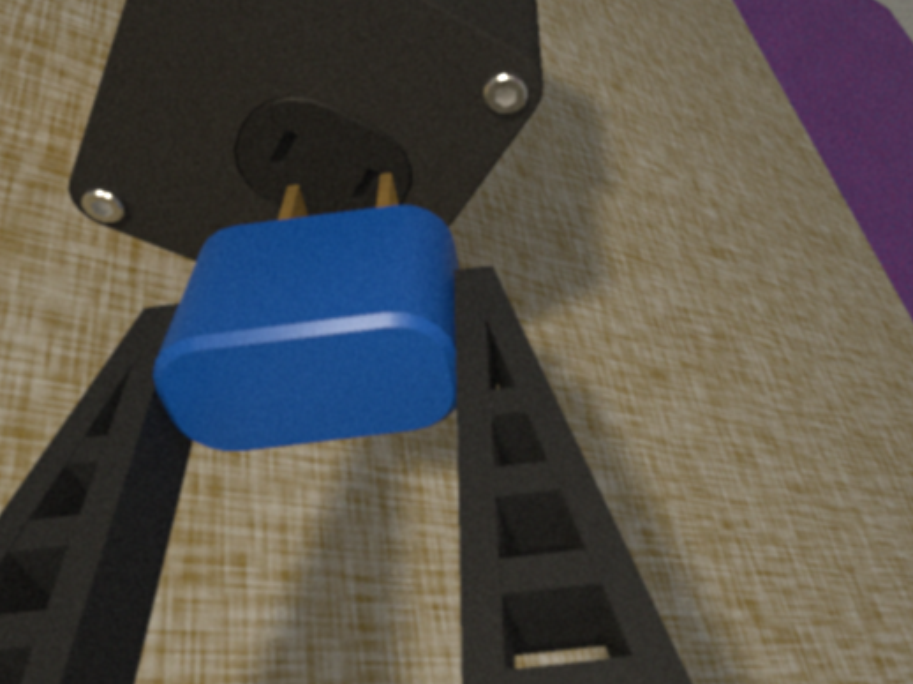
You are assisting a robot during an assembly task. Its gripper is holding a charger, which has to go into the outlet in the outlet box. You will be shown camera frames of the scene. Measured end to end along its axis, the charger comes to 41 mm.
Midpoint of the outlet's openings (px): (324, 168)
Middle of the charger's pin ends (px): (345, 198)
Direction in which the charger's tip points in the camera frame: [-0.06, -0.63, 0.77]
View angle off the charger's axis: 29.0°
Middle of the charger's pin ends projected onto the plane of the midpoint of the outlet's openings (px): (352, 156)
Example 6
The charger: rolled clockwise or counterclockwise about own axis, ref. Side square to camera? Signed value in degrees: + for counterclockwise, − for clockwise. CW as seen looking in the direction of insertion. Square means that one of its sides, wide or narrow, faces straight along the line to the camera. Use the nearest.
22.1
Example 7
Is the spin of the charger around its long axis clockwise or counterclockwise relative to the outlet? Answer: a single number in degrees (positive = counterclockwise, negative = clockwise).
38.2
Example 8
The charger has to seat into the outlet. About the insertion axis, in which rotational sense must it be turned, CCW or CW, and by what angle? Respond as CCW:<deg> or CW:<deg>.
CW:38.2
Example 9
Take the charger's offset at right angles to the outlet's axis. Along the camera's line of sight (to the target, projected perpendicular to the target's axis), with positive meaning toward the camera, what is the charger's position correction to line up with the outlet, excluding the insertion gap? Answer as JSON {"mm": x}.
{"mm": -3.3}
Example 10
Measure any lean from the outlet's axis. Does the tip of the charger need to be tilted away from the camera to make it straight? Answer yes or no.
no
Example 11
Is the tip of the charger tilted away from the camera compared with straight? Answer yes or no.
yes
